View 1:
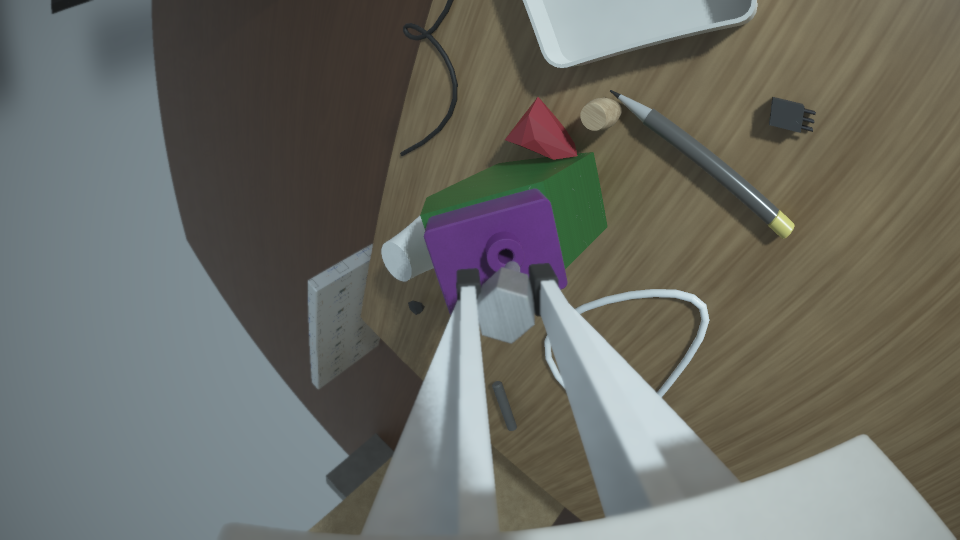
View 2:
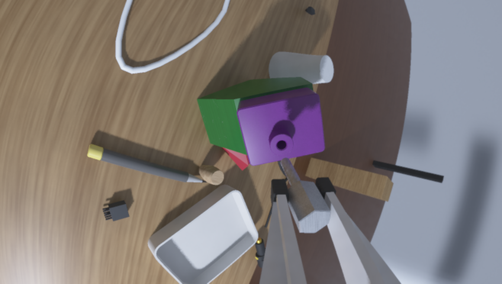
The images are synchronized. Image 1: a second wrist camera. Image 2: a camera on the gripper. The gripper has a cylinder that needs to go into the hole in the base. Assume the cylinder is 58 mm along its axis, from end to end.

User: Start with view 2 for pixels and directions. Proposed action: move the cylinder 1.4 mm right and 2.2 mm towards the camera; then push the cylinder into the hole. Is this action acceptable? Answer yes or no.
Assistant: No. Tilt the cylinder's rear end 7° left and 9° towards the camera, pivoting on its tip. Then make that move, and push it straight in.
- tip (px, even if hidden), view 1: (512, 268)
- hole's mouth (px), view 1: (505, 257)
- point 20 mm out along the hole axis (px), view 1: (510, 272)
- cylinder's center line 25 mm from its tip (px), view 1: (509, 285)
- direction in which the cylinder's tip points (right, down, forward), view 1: [0.11, -0.27, 0.96]
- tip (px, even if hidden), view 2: (284, 161)
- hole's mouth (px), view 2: (281, 145)
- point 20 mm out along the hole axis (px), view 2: (285, 156)
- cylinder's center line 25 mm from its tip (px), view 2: (295, 183)
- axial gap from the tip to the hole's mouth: 21.8 mm
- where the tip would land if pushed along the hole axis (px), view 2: (280, 148)
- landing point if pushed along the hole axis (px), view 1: (507, 252)
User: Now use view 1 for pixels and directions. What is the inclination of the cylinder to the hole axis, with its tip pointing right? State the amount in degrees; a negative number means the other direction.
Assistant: 7
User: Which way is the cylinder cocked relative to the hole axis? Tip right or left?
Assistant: right
